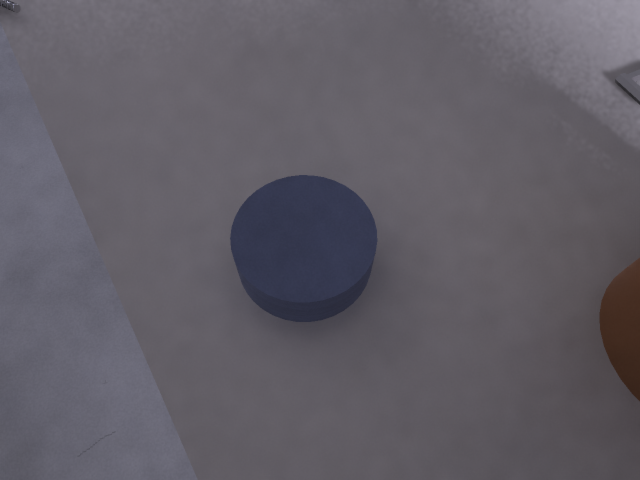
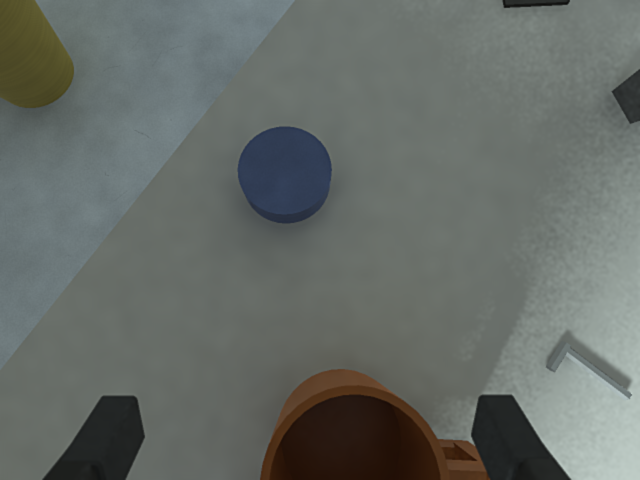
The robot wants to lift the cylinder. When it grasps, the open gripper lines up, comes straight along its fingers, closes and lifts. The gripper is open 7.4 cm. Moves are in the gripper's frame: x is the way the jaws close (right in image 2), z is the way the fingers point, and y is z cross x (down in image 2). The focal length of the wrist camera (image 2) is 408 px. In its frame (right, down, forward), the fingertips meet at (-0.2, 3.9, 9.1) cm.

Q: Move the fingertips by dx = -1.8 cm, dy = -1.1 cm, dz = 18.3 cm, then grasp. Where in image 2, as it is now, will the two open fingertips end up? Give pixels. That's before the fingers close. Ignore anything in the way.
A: (222, 175) and (340, 176)

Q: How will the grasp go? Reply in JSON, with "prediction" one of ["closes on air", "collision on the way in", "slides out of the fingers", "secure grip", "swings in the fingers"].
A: {"prediction": "secure grip"}
